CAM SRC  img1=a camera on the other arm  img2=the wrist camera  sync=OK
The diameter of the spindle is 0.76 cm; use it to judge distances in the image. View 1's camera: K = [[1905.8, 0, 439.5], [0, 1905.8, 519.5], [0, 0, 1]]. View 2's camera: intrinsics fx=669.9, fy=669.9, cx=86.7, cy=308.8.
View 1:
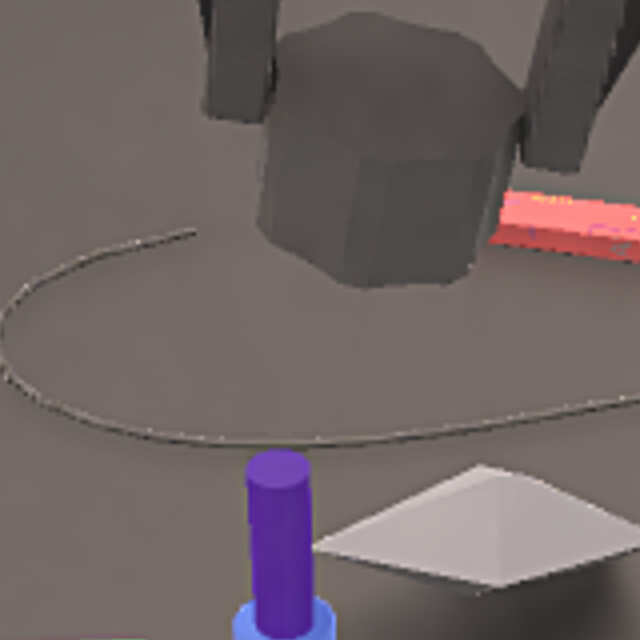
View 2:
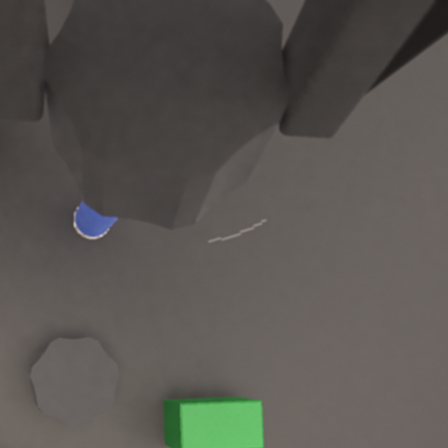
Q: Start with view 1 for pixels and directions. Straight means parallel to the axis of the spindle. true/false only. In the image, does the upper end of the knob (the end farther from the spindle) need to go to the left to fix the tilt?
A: true

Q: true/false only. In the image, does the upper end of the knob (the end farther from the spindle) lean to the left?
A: false

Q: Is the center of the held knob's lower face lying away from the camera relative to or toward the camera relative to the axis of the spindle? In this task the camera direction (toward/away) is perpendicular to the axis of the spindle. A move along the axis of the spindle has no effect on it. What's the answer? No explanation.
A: Away

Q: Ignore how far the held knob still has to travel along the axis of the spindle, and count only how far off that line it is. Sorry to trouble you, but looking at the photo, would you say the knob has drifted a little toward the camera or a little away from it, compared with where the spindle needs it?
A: away

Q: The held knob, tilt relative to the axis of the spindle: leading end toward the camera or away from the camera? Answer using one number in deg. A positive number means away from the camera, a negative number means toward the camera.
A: 8

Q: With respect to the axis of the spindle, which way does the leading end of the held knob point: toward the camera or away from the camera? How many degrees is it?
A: Away, 8 deg

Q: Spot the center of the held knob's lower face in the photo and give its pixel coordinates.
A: (373, 212)

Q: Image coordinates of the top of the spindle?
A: (278, 468)

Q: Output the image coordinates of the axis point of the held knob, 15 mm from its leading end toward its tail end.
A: (394, 106)

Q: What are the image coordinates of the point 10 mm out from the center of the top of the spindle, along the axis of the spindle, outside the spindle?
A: (275, 399)

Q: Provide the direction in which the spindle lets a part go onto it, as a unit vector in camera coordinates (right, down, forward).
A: [-0.02, 0.79, 0.62]

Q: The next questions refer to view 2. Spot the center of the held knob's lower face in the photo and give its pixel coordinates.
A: (154, 133)

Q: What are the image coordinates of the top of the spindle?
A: (187, 88)

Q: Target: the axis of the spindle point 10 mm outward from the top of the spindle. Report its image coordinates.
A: (204, 65)

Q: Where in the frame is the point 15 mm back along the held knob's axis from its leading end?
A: (165, 76)

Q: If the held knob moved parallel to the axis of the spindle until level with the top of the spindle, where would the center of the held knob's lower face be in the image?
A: (122, 178)

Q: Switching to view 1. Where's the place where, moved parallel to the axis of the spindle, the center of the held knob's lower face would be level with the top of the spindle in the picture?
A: (374, 382)

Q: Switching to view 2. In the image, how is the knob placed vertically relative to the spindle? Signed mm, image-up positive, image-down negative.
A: -17.5 mm

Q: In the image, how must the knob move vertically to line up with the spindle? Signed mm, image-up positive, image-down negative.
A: +17.5 mm
